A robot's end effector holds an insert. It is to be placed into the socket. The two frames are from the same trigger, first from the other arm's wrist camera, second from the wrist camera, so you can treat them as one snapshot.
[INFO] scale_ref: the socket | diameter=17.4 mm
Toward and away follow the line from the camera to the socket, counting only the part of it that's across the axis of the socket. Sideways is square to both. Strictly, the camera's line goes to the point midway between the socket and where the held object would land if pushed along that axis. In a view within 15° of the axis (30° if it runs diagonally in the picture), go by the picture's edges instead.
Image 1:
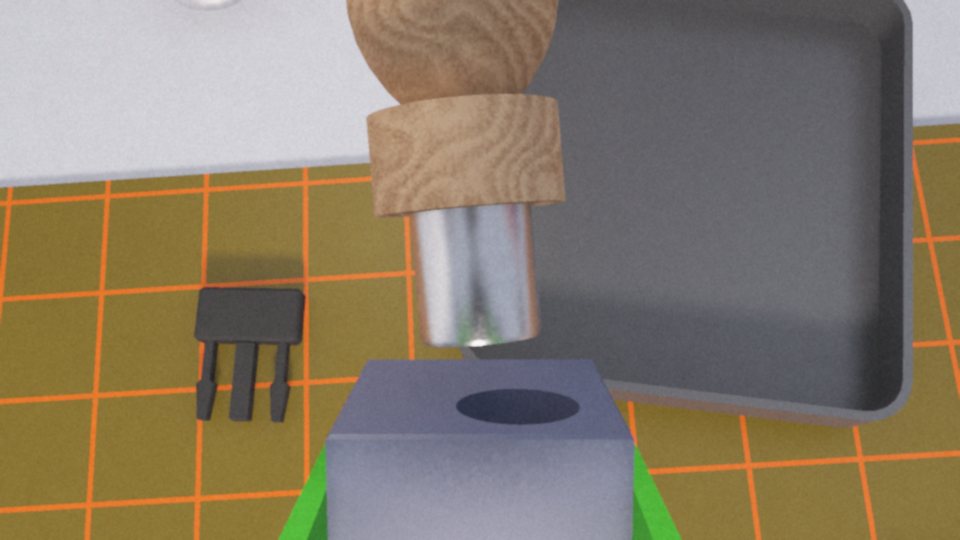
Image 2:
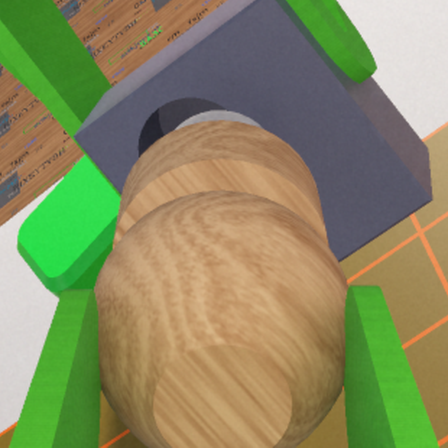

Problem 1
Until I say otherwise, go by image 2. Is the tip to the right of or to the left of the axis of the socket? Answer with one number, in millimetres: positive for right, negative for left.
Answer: +4.3

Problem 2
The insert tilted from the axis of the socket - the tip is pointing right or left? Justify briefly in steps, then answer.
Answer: Tip at [219, 163]
50 mm back along its center line: [221, 334]
If it were straight, that would be at [161, 321]
The difference has a component of 61.5 px right
At about 9.16 px/mm, that's 61.5 / 9.16 = 6.7 mm
Its rear end leans asin(6.7 / 50) = 8° that way, so its tip points left
Answer: left

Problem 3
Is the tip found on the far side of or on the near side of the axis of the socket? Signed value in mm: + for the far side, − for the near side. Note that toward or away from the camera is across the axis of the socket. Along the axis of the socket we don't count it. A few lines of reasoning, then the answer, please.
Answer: Image 2: tip at [219, 163], socket at [193, 151]
Image 1: tip at [481, 338], socket at [517, 405]
Let g be the gap along the axis, d the offset away from image 2's camera, and s the offset to the right in image 2
s ≈ 4.3 mm
In image 2 it looks 0.1 mm out along the axis: 0.37 g + 0.93 d - 0.03 s = 0.1
In image 1 it looks 9.3 mm out along the axis: 0.96 g + 0.16 d + 0.24 s = 9.3
Solving: g = 9.2 mm, d = -3.4 mm
Answer: -3.4
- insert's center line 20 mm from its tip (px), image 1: [469, 196]
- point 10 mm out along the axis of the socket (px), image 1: [518, 335]
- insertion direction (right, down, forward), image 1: [0.00, 0.99, 0.14]
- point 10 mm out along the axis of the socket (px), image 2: [183, 174]
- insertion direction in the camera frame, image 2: [0.13, -0.27, 0.96]
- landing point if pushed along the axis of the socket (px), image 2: [227, 142]
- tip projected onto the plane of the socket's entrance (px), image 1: [481, 401]
